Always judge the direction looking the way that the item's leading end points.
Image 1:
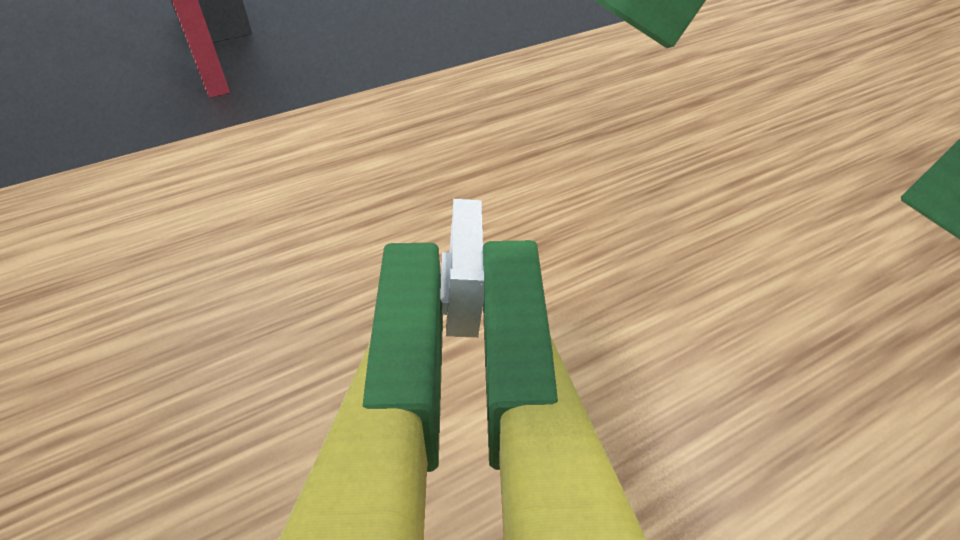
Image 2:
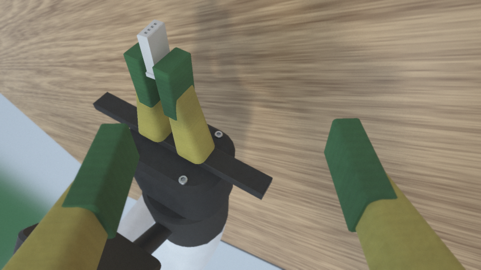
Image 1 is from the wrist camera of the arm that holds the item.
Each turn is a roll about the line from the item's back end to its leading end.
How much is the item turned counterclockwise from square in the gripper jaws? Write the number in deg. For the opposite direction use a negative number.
-6
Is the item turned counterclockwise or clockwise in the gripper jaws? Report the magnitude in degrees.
6° clockwise
